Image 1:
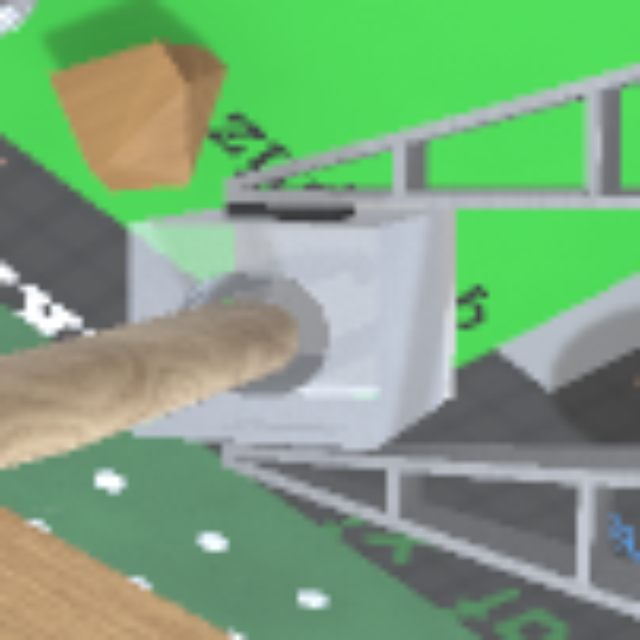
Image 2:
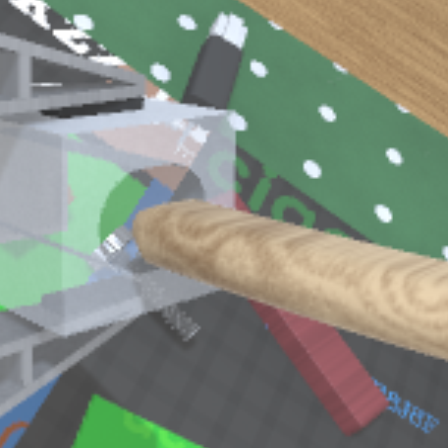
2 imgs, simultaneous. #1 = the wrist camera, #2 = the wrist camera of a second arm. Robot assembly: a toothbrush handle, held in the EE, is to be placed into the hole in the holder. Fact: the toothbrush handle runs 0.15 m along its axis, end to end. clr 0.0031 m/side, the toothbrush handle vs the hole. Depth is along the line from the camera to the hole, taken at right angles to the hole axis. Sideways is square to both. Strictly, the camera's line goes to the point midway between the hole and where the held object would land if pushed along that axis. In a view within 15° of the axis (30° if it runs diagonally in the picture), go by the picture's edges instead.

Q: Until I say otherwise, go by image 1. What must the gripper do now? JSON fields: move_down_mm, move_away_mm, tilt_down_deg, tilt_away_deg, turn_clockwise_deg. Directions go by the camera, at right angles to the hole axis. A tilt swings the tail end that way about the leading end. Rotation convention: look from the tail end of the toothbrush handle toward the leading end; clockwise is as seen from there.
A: {"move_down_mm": 0.0, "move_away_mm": 1.1, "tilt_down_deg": 1, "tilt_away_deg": 0, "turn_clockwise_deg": -2}

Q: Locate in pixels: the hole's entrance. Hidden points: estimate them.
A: (250, 334)

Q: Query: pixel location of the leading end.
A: (257, 332)

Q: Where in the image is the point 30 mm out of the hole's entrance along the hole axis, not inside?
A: (157, 368)

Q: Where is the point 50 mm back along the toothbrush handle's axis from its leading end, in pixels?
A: (86, 387)

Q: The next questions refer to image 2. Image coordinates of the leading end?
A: (153, 224)

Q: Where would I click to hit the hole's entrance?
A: (155, 219)

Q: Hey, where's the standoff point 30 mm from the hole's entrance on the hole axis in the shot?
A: (346, 271)

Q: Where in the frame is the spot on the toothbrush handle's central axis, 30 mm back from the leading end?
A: (346, 282)

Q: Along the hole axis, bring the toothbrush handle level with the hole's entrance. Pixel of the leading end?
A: (149, 223)

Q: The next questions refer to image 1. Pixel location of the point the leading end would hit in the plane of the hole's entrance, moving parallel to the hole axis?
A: (259, 331)
